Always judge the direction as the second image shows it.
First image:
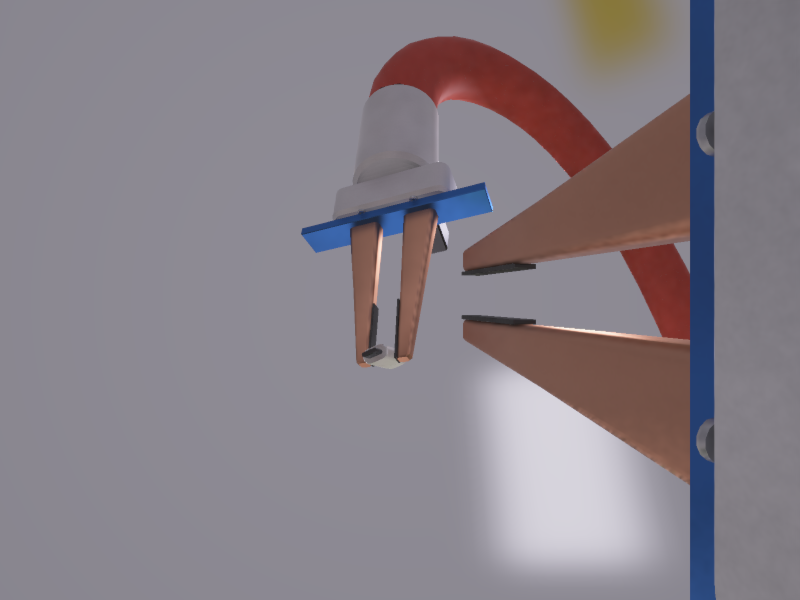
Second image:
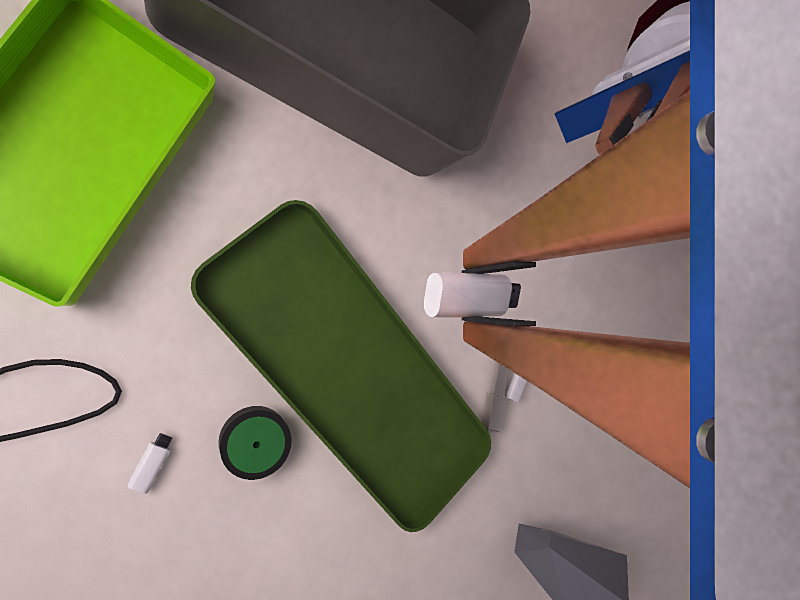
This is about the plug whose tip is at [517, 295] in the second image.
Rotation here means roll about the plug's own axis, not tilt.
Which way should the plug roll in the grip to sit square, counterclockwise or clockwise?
Counterclockwise
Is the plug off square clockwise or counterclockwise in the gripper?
Clockwise
